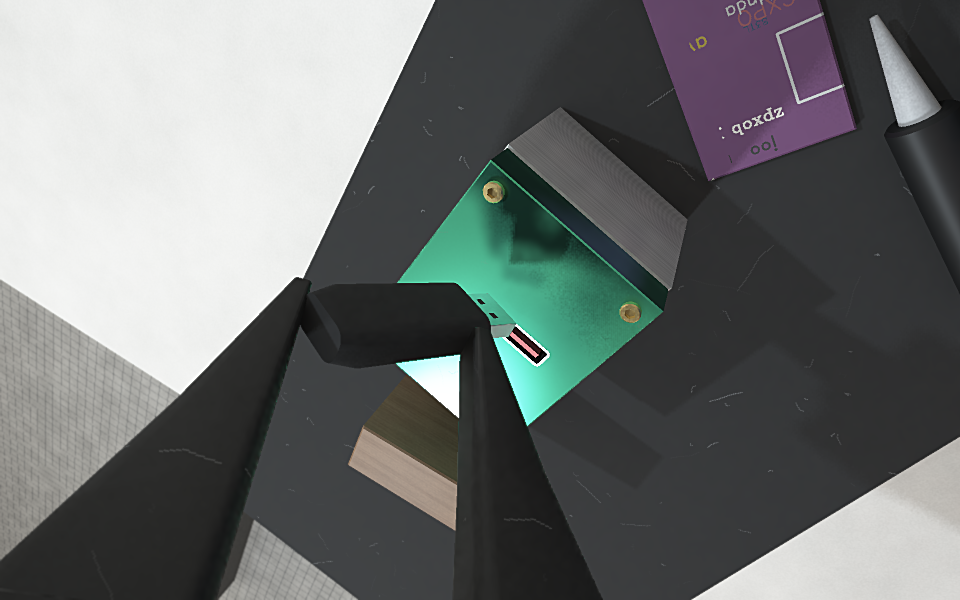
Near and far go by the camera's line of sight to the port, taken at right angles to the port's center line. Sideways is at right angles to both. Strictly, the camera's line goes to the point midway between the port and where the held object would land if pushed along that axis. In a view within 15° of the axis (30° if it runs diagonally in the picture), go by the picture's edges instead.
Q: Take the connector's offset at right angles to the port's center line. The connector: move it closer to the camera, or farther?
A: Farther
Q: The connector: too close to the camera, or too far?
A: Too close
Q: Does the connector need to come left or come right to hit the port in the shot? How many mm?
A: Right, 10.1 mm
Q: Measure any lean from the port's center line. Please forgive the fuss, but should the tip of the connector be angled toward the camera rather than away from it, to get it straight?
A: Yes
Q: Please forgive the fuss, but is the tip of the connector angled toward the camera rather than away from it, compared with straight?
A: No
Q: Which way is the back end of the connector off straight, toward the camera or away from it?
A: Toward the camera, by 6.1°.
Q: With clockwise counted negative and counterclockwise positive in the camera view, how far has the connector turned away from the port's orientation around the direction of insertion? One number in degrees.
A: +12.5°
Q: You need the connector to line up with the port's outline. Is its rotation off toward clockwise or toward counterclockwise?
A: It's off toward counterclockwise.
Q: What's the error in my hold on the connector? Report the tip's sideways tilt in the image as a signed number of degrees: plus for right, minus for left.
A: 30.2°
